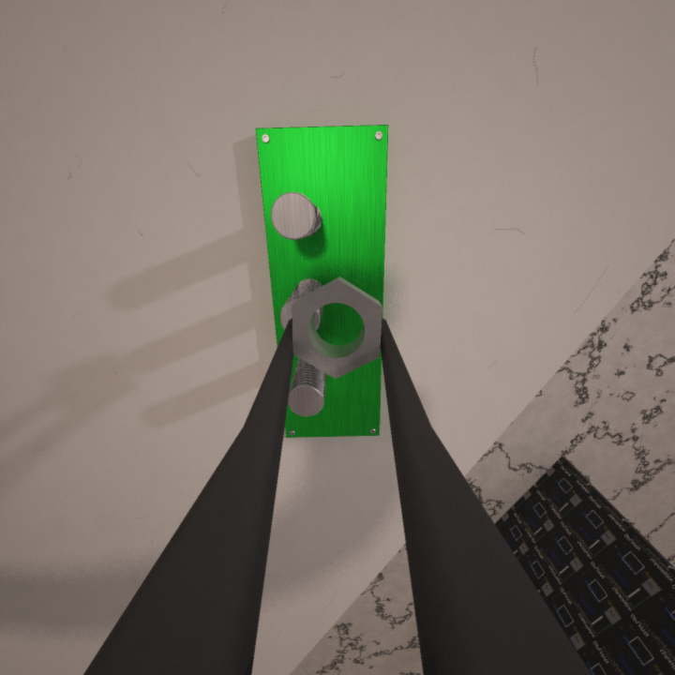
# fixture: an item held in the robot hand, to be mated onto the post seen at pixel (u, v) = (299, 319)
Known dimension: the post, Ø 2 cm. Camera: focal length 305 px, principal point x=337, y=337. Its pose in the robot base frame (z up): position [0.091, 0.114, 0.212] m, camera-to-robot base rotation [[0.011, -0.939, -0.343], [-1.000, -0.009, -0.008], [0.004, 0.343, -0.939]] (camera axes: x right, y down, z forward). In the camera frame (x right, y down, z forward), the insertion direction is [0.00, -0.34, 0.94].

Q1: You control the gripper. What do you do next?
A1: Swing the item's back end 4° to the right and 5° away from the viewer, pivoting on its leading end. Shift the item 17.1 mm to the left and 8.5 mm away from the viewer. Then push it straight on.

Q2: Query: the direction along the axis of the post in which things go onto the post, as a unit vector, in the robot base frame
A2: [0.00, 0.00, -1.00]

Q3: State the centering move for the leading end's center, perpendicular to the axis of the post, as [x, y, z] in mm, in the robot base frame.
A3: [-5.1, 18.4, 0.0]

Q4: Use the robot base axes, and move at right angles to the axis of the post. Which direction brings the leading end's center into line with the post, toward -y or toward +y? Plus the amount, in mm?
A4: +y, 18.4 mm
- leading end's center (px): x=338, y=321
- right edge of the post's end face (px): x=318, y=322
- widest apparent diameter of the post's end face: 38 px
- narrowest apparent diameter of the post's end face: 35 px
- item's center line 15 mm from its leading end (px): x=336, y=329
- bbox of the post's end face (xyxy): [281, 300, 318, 336]
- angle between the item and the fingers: 29°
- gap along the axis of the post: 20.3 mm
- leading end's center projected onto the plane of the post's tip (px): x=338, y=309
